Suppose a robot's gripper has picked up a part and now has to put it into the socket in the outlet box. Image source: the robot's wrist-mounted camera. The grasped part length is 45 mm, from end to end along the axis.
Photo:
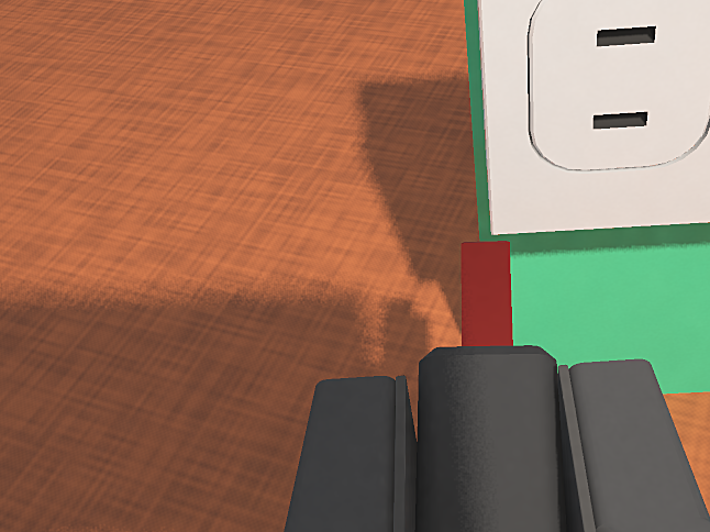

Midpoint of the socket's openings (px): (622, 80)
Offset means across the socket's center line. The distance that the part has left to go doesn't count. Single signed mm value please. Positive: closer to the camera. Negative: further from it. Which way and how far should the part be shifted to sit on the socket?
19.4
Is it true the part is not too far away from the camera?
No
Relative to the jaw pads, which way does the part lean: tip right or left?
Right
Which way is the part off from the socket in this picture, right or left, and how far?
Left, 21.3 mm
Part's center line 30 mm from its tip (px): (491, 488)
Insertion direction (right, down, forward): [0.01, -0.66, 0.75]
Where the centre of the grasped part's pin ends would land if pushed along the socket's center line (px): (484, 215)
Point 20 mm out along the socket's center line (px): (651, 179)
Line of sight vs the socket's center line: 35 degrees
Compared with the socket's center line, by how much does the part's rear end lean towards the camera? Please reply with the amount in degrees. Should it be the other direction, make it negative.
-20
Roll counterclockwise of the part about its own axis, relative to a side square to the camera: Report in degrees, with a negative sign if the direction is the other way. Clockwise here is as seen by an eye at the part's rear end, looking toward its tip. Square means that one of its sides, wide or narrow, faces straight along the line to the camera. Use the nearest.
1
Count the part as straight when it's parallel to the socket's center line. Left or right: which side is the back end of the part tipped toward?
Left
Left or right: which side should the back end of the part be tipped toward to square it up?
Right
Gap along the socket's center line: 9.7 mm
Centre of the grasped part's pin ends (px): (487, 263)
